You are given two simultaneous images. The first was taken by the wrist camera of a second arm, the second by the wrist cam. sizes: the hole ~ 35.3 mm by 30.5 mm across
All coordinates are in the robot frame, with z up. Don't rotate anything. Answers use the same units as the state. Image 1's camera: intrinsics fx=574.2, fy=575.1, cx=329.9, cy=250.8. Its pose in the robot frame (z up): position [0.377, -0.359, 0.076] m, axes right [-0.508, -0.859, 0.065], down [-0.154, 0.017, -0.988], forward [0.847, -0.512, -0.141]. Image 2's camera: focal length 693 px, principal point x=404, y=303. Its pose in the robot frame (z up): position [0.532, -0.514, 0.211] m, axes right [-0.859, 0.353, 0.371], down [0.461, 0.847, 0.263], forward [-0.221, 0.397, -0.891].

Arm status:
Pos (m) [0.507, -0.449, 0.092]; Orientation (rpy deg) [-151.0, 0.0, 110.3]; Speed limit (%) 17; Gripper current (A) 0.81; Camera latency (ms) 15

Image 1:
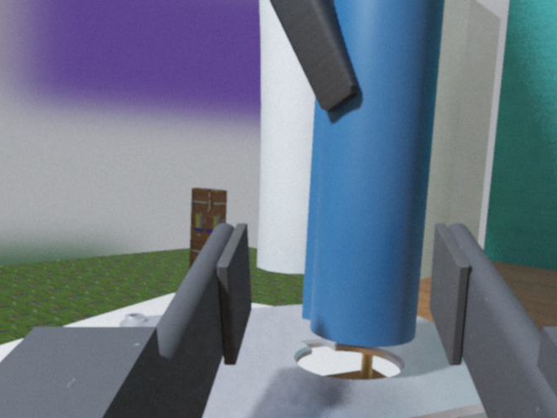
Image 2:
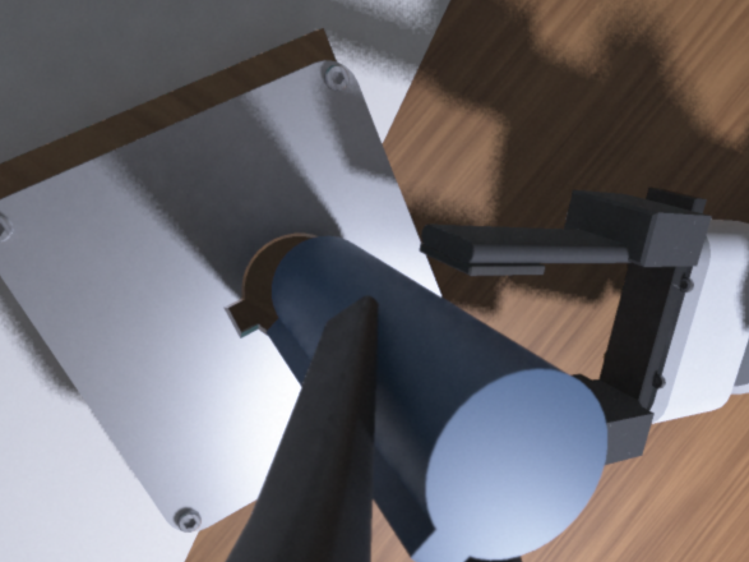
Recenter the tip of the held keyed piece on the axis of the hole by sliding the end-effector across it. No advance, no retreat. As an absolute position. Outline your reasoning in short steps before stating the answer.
Now at [0.507, -0.449, 0.092]
Move by [0.005, 0.000, 0.000]
x: 0.507 + 0.005 = 0.512
y: -0.449 + 0.000 = -0.449
z: 0.092 + 0.000 = 0.092
Answer: [0.512, -0.449, 0.092]
